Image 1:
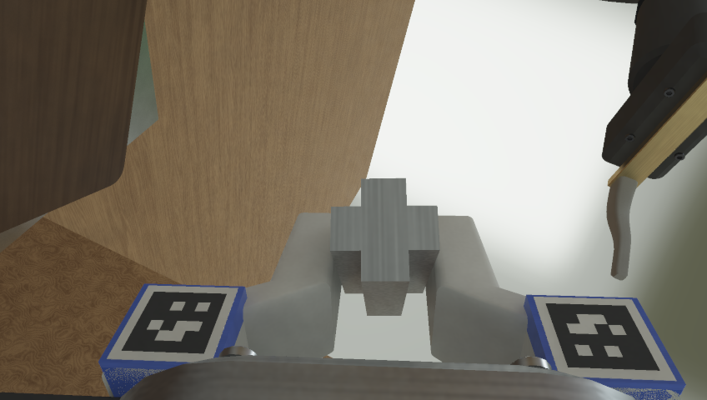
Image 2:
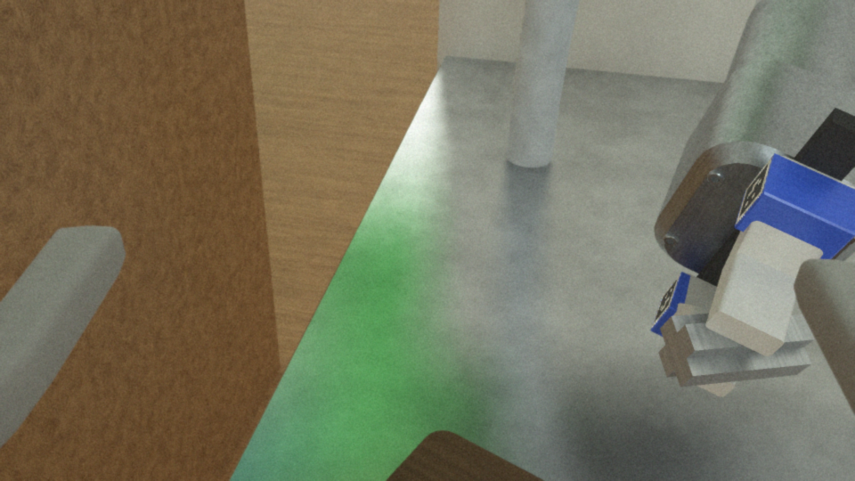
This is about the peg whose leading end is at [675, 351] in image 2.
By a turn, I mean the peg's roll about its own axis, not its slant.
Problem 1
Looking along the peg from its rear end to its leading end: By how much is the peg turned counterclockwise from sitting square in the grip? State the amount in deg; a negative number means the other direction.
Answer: 2
